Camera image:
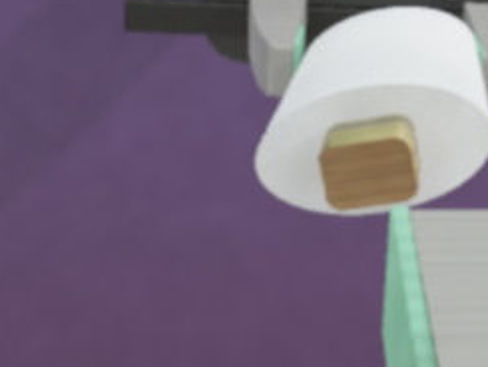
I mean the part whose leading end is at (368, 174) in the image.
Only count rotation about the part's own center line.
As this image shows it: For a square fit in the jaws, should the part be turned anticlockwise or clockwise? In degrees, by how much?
Clockwise, 13 degrees
